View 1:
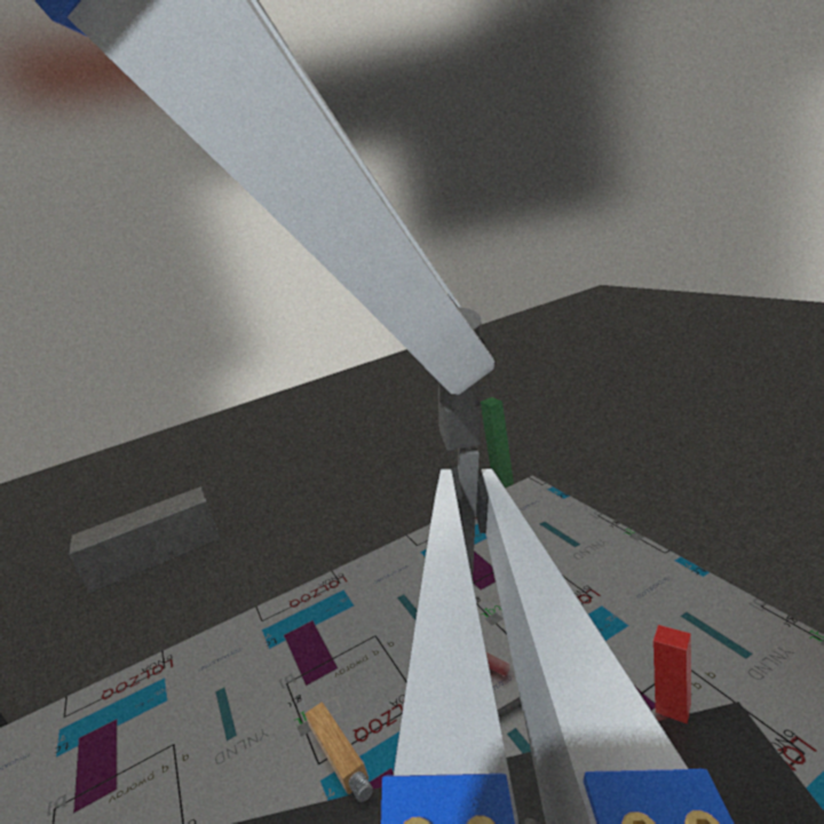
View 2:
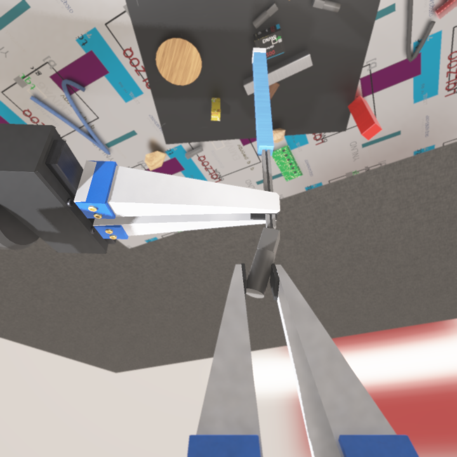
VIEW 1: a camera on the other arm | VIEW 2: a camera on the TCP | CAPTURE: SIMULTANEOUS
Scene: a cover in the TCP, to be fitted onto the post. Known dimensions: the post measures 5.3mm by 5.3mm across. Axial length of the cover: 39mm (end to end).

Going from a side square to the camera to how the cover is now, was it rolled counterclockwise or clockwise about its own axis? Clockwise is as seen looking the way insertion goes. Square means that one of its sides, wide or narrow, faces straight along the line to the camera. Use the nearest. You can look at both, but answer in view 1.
counterclockwise
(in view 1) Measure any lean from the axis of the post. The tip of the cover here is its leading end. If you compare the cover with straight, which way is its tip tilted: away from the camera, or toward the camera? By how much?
Away from the camera, 19 degrees
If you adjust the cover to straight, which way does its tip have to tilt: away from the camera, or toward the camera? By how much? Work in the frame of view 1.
Toward the camera, 19 degrees
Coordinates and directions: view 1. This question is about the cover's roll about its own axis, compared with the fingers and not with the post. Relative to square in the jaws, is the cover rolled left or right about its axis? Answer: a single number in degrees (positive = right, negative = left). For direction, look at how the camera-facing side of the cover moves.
+10
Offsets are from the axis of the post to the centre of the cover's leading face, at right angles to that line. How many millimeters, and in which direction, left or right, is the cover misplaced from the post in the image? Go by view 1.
2.8 mm, left
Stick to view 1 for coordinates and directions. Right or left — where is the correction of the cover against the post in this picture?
Right
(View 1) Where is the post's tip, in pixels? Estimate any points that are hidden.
[468, 447]
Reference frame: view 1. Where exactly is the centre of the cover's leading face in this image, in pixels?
[459, 436]
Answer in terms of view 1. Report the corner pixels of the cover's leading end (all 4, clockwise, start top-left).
[438, 428], [470, 422], [480, 445], [447, 451]
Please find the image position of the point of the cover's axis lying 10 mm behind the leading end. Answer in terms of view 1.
[459, 410]
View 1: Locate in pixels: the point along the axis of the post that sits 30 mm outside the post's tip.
[472, 348]
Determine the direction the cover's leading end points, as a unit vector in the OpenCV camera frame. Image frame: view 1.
[0.06, 0.75, 0.66]
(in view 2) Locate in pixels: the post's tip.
[271, 229]
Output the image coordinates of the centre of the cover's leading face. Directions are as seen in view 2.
[271, 232]
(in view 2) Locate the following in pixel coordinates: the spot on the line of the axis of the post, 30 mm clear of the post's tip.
[274, 277]
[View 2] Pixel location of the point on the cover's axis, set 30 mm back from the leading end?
[258, 277]
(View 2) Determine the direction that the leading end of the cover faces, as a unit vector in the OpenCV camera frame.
[0.32, -0.81, 0.50]
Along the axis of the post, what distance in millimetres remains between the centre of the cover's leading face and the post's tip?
3.7 mm
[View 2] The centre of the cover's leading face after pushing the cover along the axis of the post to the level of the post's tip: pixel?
[271, 227]
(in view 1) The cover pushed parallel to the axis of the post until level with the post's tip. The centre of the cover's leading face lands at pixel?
[458, 448]
